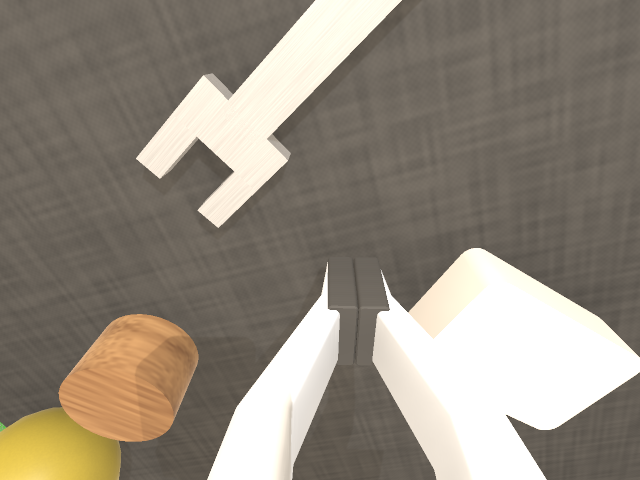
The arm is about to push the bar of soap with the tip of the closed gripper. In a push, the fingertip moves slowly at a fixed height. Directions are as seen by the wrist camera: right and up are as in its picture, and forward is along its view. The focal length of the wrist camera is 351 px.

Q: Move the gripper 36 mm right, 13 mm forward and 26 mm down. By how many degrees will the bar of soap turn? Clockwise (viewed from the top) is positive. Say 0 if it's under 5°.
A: -20
